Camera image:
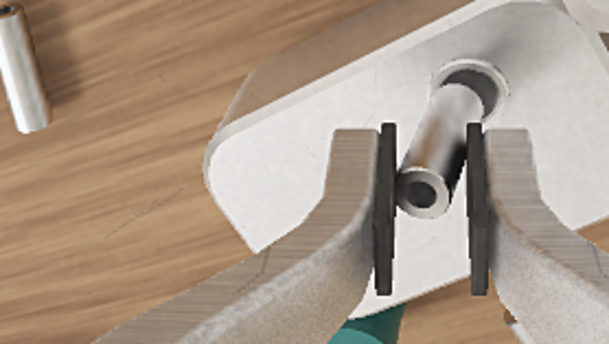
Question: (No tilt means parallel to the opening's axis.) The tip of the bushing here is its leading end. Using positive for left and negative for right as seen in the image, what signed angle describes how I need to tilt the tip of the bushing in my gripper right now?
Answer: 7°
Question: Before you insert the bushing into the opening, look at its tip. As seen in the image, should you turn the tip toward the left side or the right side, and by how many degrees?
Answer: The left side, 7 degrees
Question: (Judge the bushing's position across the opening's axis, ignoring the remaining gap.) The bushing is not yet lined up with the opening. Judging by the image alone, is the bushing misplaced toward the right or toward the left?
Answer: Toward the left
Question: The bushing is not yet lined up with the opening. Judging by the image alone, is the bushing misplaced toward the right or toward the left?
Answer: Toward the left
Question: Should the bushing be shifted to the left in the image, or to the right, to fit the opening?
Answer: It should be shifted to the right.
